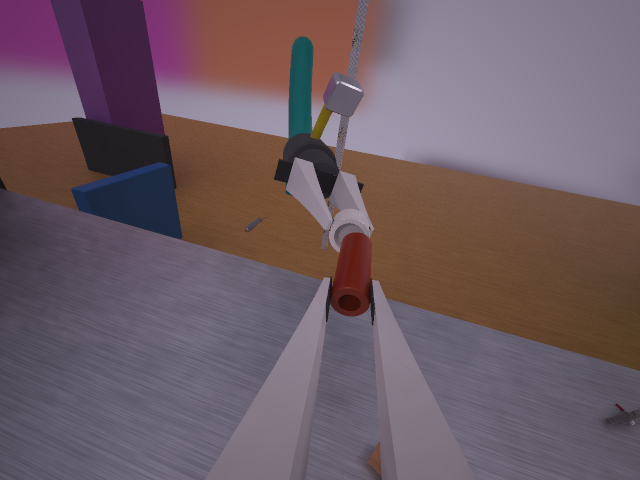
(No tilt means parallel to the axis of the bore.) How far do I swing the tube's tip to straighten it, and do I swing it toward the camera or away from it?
7°, away from the camera
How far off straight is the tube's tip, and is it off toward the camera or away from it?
7°, toward the camera
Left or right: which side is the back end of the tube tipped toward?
Left
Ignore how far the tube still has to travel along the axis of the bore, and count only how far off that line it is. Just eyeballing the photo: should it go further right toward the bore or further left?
It should go further left.
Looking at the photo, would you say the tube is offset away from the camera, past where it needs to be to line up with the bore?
Yes
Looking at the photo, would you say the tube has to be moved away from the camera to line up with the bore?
No
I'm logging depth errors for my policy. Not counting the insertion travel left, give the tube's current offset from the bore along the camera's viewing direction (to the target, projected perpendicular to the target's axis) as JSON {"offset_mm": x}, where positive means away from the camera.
{"offset_mm": 1.8}
